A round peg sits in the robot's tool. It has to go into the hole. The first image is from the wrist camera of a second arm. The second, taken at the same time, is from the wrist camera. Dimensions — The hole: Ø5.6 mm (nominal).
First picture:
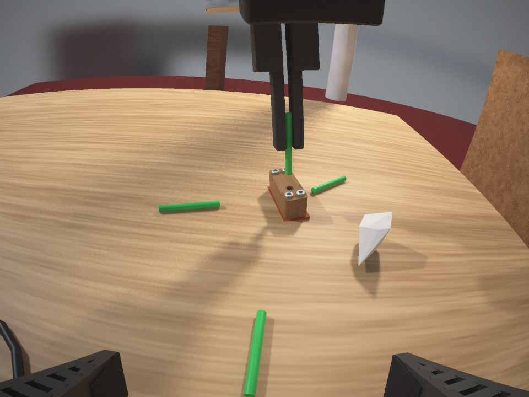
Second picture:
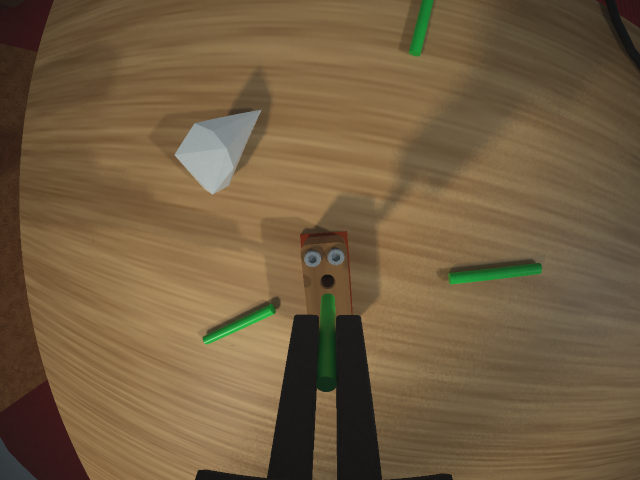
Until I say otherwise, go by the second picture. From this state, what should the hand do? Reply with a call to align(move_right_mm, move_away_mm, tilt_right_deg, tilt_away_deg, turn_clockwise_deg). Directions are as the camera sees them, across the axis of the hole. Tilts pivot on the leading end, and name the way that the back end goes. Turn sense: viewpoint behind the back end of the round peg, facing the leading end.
align(-0.3, -3.9, 0, -6, 0)
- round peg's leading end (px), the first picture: (288,173)
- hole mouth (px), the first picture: (289,188)
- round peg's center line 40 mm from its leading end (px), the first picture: (288,123)
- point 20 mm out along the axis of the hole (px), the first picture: (290,165)
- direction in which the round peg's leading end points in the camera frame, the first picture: [0.04, 0.86, 0.50]
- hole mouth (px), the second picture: (327,281)
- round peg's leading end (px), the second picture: (328,299)
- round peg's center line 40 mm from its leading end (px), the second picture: (326,366)
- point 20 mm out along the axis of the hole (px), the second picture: (327,299)
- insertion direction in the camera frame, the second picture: [0.03, -0.20, 0.98]
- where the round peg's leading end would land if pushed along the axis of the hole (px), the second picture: (328,290)
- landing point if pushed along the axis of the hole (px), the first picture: (288,185)
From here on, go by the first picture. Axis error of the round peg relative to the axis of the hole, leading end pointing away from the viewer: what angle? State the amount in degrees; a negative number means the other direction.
-6
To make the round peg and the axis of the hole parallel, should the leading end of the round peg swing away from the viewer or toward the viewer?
away
